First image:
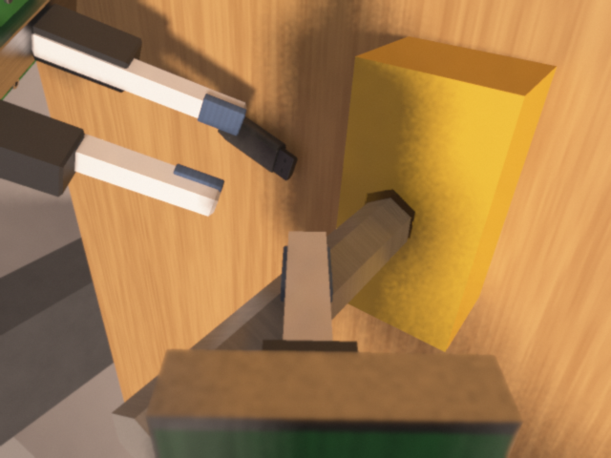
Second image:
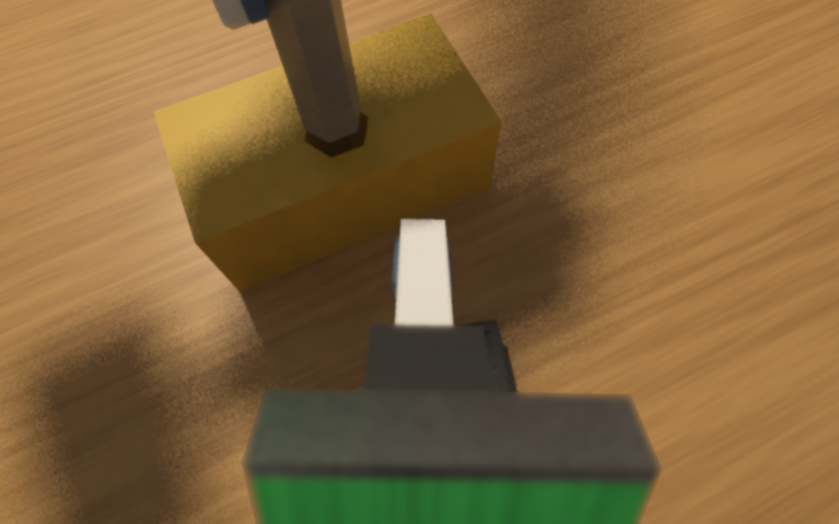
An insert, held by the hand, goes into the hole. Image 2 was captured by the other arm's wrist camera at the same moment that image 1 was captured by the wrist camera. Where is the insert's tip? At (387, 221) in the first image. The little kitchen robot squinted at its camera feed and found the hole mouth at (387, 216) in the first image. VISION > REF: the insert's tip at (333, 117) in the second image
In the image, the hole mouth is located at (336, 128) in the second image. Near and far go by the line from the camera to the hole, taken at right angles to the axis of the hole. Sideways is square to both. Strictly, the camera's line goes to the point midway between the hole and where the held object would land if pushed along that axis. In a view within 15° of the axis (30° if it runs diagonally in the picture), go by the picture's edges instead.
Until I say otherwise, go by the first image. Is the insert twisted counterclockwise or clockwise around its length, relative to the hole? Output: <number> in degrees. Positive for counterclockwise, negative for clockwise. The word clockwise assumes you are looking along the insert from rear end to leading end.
2

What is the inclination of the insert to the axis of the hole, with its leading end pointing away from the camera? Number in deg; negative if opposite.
0

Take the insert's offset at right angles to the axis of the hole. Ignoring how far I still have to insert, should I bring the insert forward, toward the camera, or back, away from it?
I should bring it back.

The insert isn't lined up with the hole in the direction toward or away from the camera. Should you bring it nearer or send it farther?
Farther
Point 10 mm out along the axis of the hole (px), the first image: (374, 228)
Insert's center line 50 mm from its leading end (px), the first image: (306, 296)
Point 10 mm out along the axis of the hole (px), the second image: (331, 108)
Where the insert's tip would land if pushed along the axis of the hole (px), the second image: (334, 125)
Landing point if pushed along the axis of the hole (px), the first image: (391, 217)
